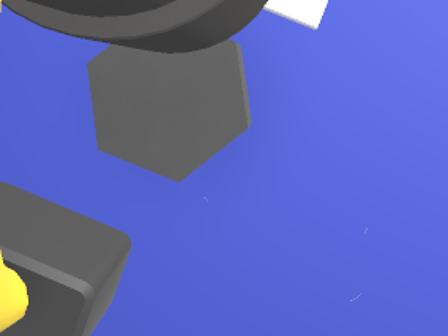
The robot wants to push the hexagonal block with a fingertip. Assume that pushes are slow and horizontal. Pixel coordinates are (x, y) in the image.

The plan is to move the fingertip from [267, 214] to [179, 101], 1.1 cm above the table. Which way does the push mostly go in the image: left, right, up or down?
up

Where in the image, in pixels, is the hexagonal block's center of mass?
[174, 94]

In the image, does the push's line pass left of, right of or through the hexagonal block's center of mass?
Through it

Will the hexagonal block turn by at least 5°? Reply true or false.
false
